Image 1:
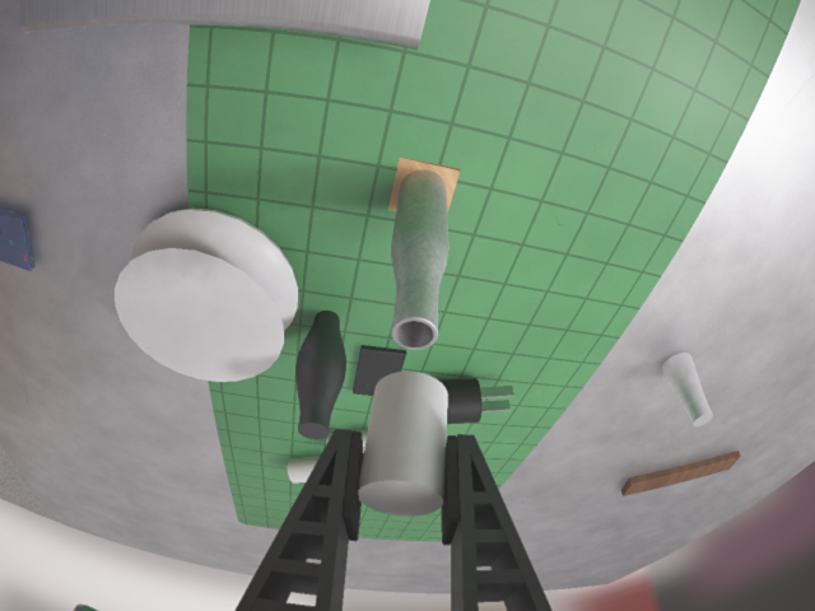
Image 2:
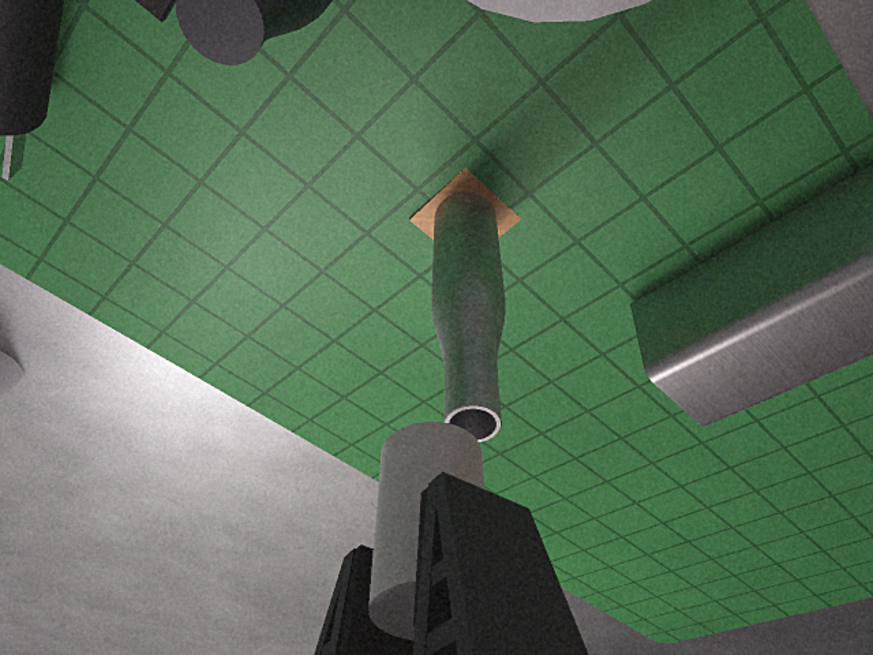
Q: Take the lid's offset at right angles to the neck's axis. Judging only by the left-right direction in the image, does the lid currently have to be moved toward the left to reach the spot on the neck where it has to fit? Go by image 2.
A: No
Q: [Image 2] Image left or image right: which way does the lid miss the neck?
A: Image left
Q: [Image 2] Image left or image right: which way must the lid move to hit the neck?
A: Image right
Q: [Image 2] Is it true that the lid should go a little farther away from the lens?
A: Yes
